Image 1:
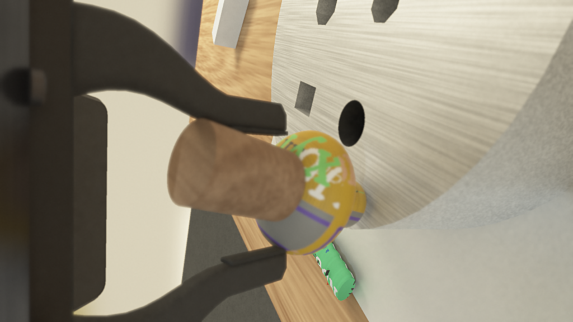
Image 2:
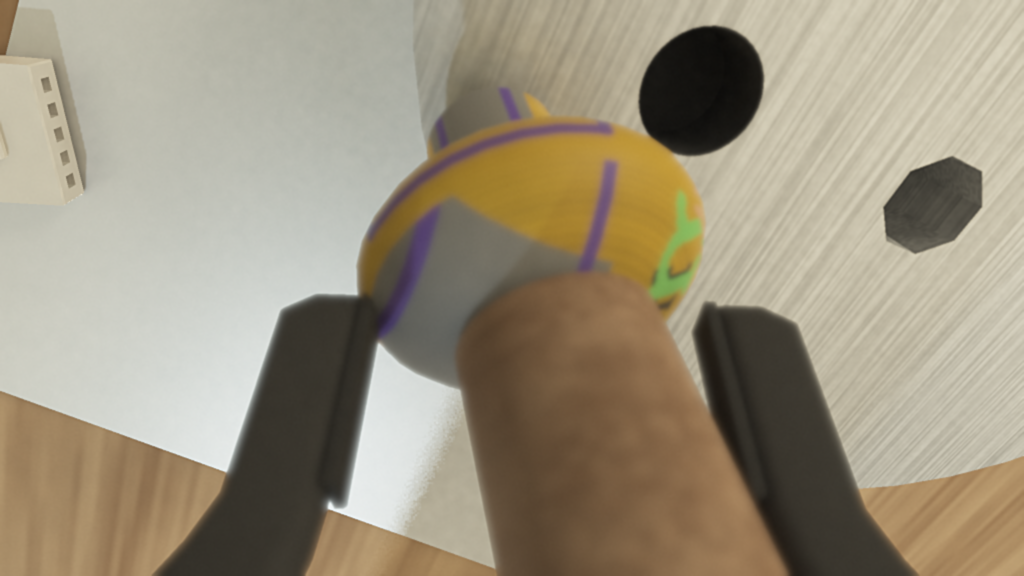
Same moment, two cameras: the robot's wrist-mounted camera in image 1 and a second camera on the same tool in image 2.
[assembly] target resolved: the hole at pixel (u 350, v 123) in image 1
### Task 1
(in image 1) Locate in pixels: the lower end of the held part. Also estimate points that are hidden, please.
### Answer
[345, 203]

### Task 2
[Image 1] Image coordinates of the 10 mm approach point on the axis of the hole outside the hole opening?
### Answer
[324, 119]

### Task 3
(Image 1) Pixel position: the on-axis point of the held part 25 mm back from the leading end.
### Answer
[290, 188]

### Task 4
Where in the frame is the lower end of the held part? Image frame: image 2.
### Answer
[490, 142]

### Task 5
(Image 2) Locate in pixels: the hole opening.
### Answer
[701, 94]

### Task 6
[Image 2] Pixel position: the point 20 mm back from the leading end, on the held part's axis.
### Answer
[531, 264]

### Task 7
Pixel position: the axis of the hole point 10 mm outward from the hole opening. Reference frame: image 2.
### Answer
[732, 112]

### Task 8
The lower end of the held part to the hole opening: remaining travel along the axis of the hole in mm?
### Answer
3.7 mm

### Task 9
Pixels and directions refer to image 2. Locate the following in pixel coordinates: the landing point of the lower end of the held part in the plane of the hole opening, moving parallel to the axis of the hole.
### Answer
[489, 135]

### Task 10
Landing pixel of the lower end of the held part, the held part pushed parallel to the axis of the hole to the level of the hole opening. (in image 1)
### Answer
[355, 203]

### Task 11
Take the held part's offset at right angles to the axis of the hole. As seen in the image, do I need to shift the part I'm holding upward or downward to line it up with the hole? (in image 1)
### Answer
upward

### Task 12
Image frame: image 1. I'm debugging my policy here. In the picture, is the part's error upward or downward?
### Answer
Downward

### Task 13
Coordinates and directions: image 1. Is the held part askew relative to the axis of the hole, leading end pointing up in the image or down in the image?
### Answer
down

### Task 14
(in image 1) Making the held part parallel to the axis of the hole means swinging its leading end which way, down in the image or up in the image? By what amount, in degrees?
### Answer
11° up

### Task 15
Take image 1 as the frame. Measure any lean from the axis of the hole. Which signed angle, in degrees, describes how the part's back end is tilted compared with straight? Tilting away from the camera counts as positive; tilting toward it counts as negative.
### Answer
-20°

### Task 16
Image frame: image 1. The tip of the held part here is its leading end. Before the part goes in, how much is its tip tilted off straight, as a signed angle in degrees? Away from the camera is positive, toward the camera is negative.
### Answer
+20°

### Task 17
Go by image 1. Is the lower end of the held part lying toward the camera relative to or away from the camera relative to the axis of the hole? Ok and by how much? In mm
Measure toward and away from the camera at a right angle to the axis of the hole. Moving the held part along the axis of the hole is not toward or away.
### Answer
6.7 mm toward

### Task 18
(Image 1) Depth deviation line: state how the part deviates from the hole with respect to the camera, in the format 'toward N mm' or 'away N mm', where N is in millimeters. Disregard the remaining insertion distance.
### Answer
toward 6.7 mm

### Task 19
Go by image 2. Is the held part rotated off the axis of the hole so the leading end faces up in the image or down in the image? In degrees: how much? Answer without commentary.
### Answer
21° up

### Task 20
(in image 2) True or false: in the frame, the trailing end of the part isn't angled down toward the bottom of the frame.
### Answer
False

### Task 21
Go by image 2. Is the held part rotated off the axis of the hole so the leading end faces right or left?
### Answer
left
